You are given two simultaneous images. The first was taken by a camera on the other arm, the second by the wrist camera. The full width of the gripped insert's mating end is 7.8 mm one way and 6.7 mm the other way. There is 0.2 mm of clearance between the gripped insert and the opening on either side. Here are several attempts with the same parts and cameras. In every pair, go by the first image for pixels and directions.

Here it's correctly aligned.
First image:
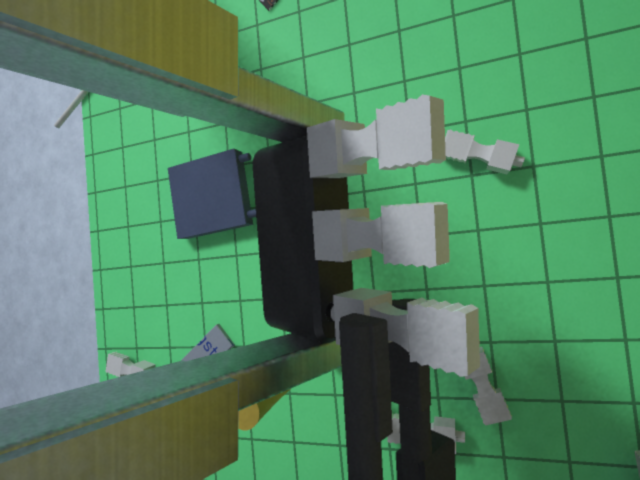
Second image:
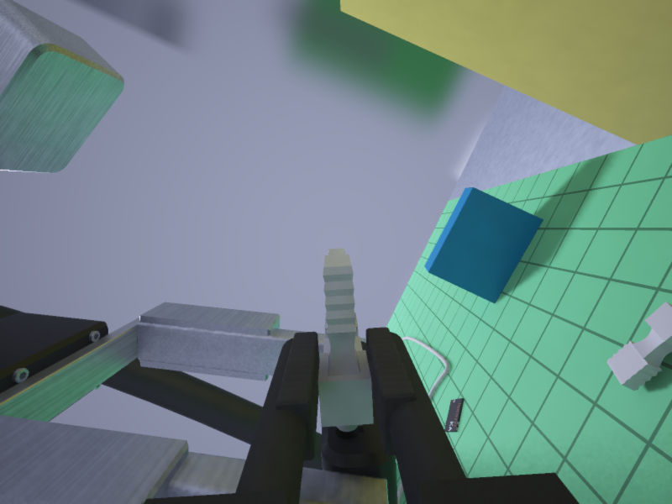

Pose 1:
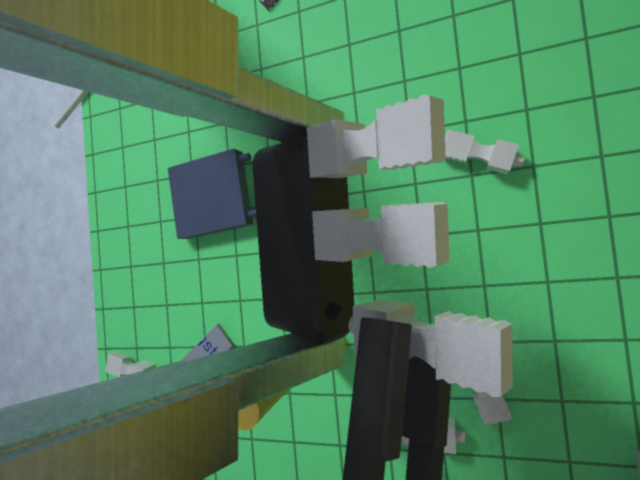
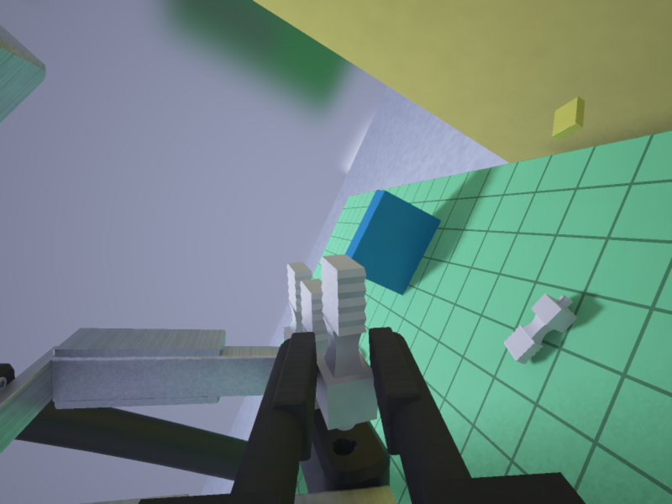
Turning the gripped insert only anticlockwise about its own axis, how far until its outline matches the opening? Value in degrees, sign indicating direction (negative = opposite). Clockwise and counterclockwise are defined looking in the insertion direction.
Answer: 2

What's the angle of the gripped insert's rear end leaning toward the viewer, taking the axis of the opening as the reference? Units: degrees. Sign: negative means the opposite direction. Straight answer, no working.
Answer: 0

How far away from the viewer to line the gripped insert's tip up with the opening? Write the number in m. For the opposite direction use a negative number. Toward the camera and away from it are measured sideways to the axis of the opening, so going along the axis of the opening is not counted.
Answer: -0.0008

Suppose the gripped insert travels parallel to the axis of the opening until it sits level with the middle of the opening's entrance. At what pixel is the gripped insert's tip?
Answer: (333,319)

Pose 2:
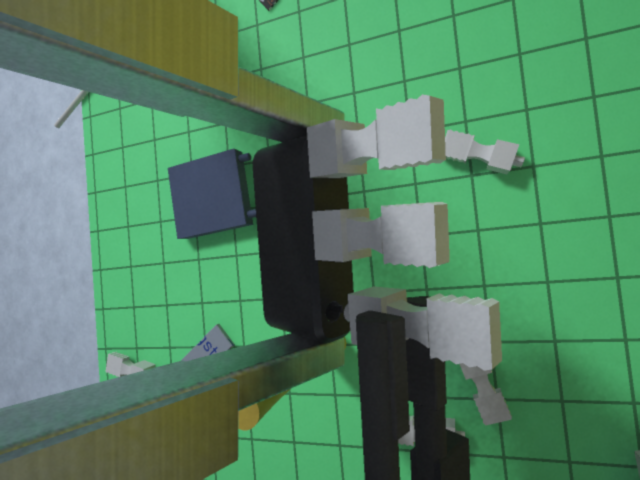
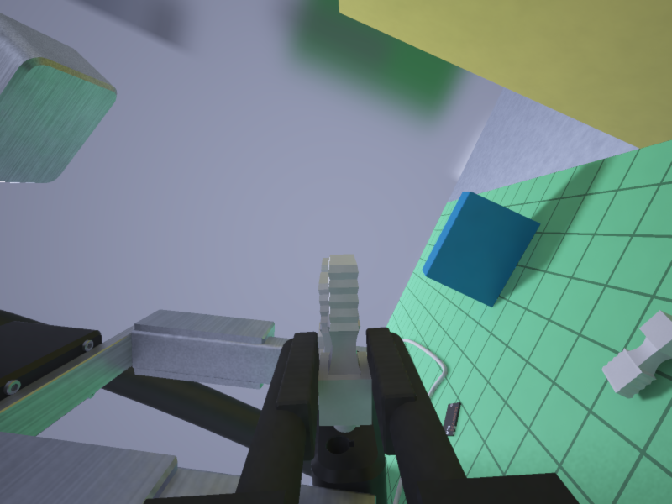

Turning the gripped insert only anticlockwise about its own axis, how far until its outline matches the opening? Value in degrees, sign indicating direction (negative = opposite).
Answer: 0

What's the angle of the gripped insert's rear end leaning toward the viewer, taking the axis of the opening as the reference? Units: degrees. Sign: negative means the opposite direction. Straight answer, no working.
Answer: -2

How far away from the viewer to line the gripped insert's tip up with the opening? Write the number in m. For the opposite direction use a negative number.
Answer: -0.0022

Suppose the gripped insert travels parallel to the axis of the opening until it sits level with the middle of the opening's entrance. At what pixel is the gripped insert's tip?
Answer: (337,309)

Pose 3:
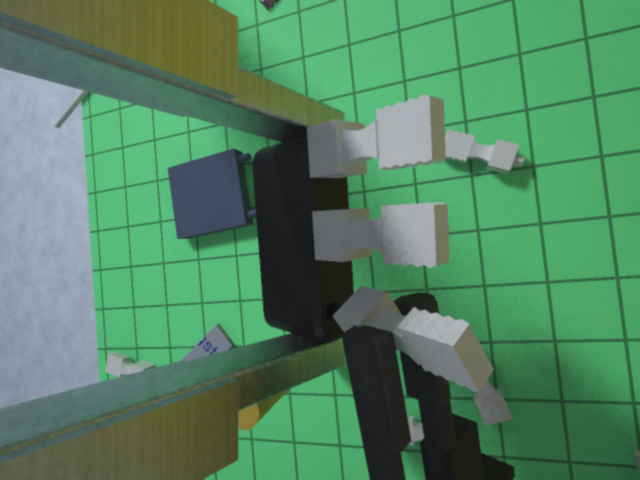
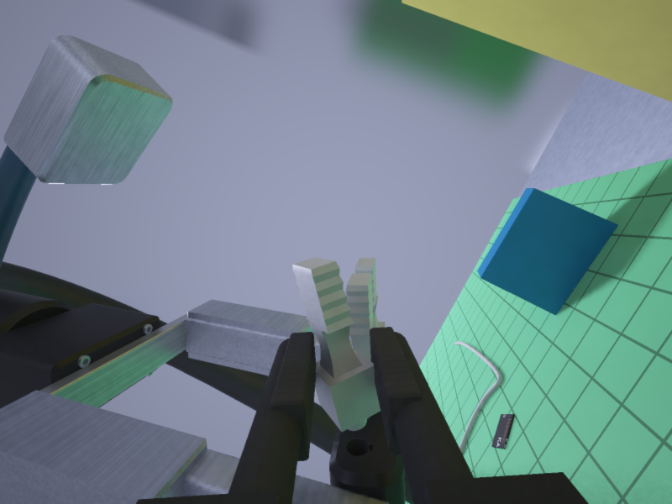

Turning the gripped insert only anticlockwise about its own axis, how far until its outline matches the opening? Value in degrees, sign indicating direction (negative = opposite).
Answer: -34

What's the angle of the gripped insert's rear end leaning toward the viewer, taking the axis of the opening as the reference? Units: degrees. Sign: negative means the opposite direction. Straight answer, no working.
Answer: 10

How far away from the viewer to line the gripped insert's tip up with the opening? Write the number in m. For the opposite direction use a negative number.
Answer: 0.0001

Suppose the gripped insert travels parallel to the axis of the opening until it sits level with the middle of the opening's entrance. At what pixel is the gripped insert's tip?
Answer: (333,311)

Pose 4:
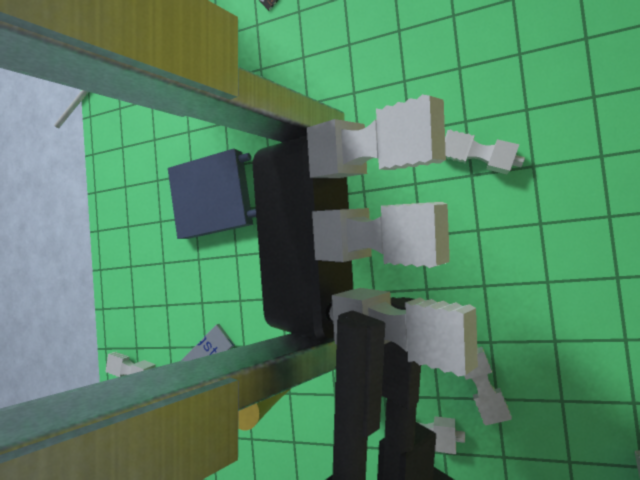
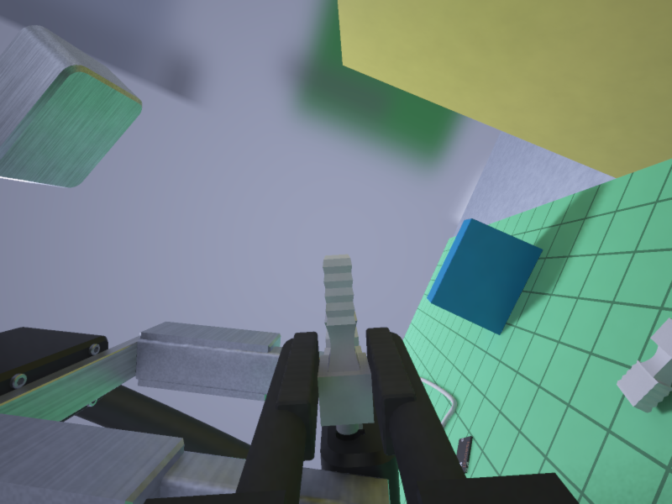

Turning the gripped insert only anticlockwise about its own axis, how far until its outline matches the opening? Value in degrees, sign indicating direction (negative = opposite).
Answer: 0

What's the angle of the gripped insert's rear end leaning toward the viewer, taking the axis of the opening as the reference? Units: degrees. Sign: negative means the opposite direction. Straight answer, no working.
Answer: 0

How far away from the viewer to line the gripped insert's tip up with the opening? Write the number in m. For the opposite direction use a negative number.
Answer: 0.0000

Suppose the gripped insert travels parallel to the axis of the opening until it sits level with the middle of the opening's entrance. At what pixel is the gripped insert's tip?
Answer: (333,311)
